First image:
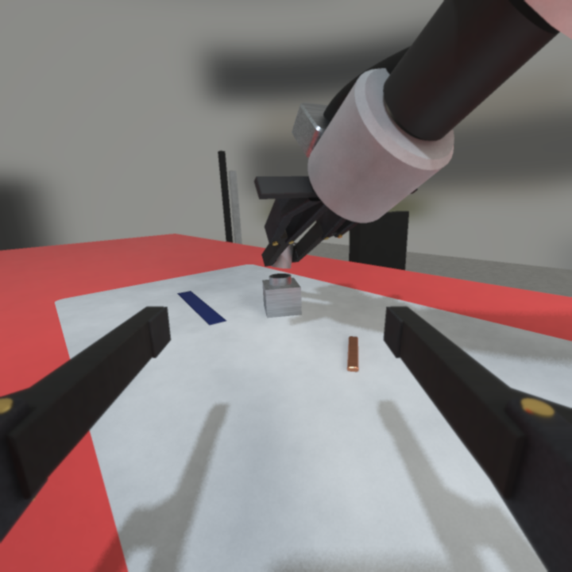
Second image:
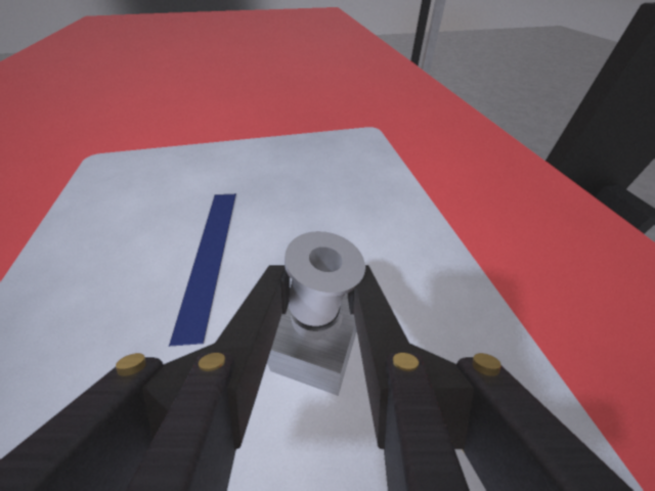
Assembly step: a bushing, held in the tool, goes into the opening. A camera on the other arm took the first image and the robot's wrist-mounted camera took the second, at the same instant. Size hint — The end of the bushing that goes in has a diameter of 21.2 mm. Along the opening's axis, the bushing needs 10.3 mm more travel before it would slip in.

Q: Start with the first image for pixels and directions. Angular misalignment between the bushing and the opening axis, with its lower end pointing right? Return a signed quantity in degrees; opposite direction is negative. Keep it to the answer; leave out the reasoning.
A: -9
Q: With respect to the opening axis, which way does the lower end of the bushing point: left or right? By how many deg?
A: 9° left
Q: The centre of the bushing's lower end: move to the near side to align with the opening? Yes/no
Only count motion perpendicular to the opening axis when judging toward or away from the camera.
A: no
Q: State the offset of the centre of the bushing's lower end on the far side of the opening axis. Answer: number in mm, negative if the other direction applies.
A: -4.3
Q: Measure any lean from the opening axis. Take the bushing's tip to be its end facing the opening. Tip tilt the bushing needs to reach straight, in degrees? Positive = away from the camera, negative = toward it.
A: +7°
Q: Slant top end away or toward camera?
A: toward
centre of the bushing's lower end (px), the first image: [280, 267]
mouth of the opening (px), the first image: [280, 275]
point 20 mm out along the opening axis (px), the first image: [279, 257]
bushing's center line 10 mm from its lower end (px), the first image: [281, 257]
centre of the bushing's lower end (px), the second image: [313, 302]
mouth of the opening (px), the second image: [316, 306]
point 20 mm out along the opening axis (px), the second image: [314, 280]
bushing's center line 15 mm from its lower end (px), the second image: [319, 280]
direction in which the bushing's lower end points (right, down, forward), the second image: [-0.19, 0.70, 0.69]
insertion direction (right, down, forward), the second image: [0.00, 0.68, 0.73]
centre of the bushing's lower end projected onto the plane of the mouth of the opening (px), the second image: [314, 315]
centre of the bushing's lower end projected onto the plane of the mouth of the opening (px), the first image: [281, 276]
